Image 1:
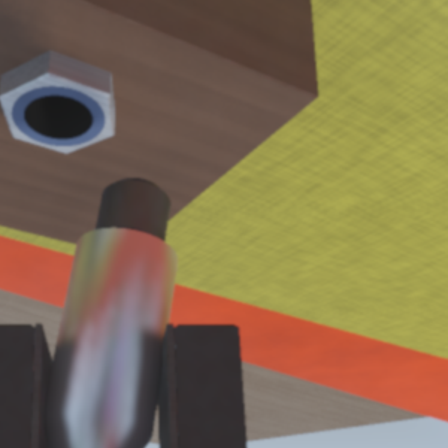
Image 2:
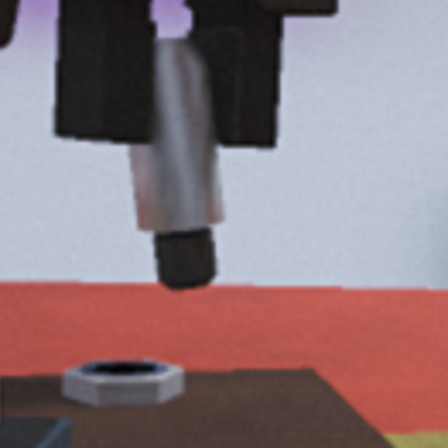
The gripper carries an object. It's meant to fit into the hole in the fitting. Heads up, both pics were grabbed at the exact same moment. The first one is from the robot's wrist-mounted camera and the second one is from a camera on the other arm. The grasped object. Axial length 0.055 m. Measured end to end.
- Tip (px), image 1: (137, 191)
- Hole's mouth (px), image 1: (58, 118)
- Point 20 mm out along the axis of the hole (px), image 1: (52, 204)
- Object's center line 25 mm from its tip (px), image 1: (117, 307)
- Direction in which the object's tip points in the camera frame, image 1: [0.17, -0.93, 0.33]
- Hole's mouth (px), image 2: (124, 368)
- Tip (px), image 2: (188, 285)
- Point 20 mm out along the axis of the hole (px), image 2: (124, 277)
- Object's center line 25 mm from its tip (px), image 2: (176, 175)
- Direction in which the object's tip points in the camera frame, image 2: [0.09, 0.98, 0.17]
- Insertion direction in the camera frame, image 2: [-0.03, 0.99, 0.11]
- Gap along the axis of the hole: 16.9 mm
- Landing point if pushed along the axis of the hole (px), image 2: (187, 360)
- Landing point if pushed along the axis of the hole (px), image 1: (139, 118)

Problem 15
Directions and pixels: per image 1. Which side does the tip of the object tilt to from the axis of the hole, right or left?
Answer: Right

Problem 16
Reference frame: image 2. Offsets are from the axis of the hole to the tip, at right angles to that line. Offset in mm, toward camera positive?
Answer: -9.1 mm

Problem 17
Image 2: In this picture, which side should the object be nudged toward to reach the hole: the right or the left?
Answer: It should be nudged toward the left.

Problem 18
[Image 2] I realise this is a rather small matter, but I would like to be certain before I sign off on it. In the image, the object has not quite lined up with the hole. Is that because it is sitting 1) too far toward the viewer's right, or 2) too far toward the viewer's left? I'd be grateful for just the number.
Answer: 1
